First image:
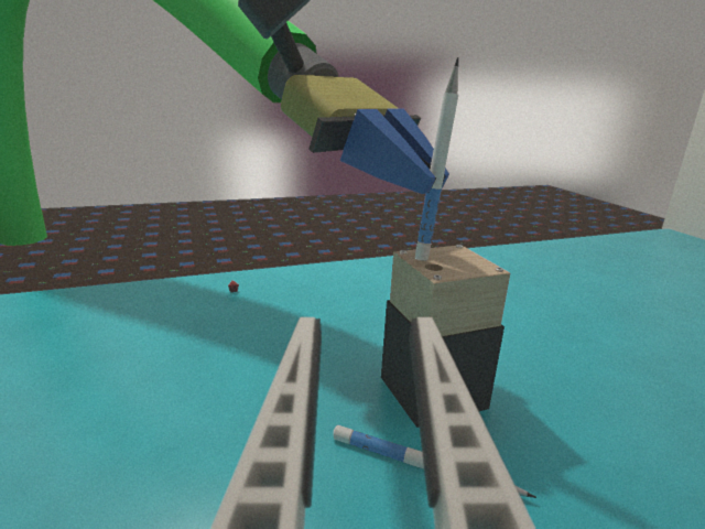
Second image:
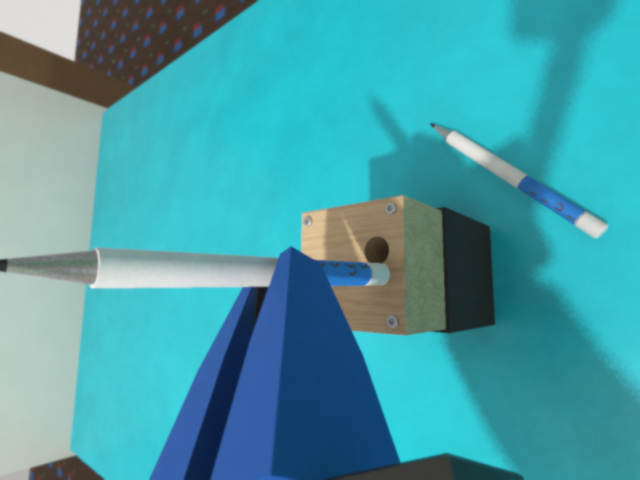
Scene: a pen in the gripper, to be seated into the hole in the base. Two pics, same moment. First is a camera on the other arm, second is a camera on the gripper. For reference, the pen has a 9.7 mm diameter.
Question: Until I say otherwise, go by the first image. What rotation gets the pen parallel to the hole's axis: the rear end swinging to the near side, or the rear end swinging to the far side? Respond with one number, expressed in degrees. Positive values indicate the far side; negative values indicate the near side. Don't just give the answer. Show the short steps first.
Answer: If it were straight, the pen would be seen about 69° from end-on
It's seen about 74° from end-on
Its rear end leans 74 - 69 = 5° to the far side, so its leading end points to the near side
Answer: -5
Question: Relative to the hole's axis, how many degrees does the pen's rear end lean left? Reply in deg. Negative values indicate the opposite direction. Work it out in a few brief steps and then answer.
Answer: Leading end at (421, 259)
50 mm back along its center line: (433, 190)
If it were straight, that would be at (428, 190)
The difference has a component of 5.4 px right
At about 1.49 px/mm, that's 5.4 / 1.49 = 3.6 mm
Its rear end leans asin(3.6 / 50) = 4° that way, so its leading end points left
Answer: -4
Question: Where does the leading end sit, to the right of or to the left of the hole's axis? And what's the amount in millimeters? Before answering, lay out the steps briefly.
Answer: Leading end at (421, 259), hole at (433, 267)
Gap along the axis ≈ 2.2 mm
Pushed straight in, it lands at (421, 262)
Its miss has a component of 13.3 px left
Scale that way ≈ 1.43 px/mm
Offset = 13.3 / 1.43 = 9.3 mm
Answer: left, 9.3 mm
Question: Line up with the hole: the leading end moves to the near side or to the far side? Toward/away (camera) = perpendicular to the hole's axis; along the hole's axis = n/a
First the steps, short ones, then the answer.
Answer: The first image: leading end at (421, 259), hole at (433, 267)
The second image: leading end at (382, 274), hole at (376, 250)
Let g be the gap along the axis, d the offset away from the first image's camera, and s the offset to the right in the first image
s ≈ -9.3 mm
In the first image it looks 4.6 mm out along the axis: 0.93 g + 0.36 d + 0.01 s = 4.6
In the second image it looks 9.8 mm across the axis (down is positive): 0.94 d - 0.35 s = 9.8
Solving: g = 2.4 mm, d = 7.0 mm
Answer: near side
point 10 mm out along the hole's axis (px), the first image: (435, 253)
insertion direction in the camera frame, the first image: [-0.04, 0.93, 0.37]
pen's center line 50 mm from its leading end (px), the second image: (294, 272)
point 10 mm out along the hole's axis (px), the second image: (364, 248)
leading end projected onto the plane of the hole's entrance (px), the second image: (384, 274)
